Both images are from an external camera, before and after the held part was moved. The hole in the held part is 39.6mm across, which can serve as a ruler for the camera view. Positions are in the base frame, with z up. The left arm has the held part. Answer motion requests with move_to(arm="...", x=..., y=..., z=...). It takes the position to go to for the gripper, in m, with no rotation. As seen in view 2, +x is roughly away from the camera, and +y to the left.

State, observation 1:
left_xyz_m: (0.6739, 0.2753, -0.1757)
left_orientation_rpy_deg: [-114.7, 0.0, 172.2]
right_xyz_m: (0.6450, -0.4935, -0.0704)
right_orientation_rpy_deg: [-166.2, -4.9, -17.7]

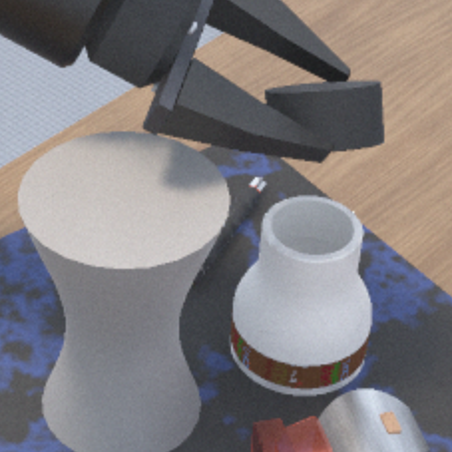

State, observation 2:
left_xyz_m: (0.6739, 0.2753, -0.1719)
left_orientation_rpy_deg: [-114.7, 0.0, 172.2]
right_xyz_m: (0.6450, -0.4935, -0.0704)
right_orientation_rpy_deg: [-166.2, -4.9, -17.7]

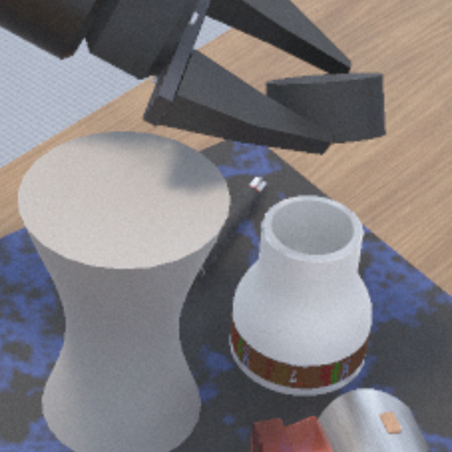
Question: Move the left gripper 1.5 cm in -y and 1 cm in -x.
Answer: move_to(arm="left", x=0.6639, y=0.2603, z=-0.1719)

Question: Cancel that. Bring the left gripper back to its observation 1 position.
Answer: move_to(arm="left", x=0.6739, y=0.2753, z=-0.1757)

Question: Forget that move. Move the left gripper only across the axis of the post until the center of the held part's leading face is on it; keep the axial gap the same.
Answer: move_to(arm="left", x=0.6621, y=0.2774, z=-0.1719)

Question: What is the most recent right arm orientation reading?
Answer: [-166.2, -4.9, -17.7]
